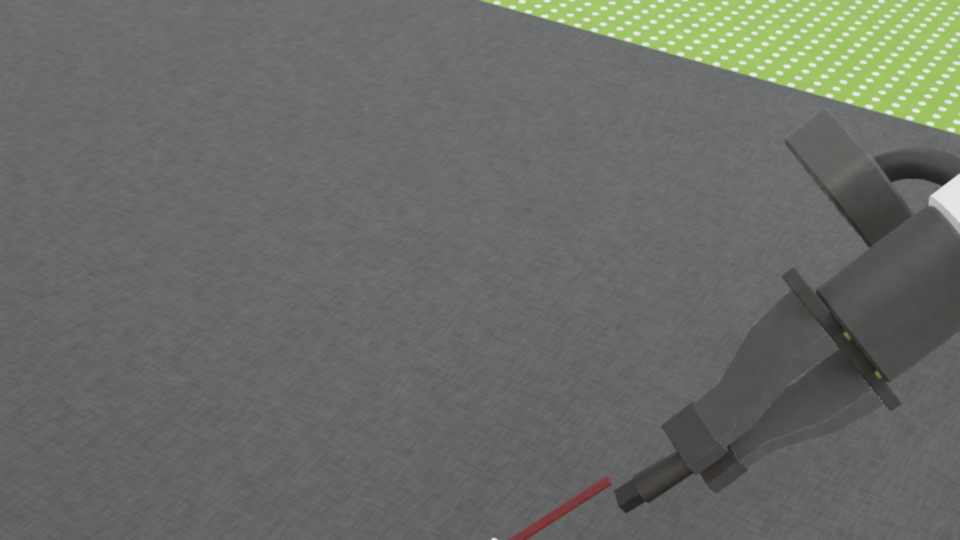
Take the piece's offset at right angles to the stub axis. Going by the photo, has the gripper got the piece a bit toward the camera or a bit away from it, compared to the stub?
A bit toward the camera, 7.1 mm.

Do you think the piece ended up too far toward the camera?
Yes

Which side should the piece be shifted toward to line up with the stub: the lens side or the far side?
the far side

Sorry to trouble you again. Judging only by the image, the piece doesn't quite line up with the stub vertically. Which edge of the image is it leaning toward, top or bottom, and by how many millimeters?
Bottom, 10.0 mm

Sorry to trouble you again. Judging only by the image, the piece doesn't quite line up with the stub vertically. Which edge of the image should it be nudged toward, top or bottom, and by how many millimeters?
Top, 10.0 mm
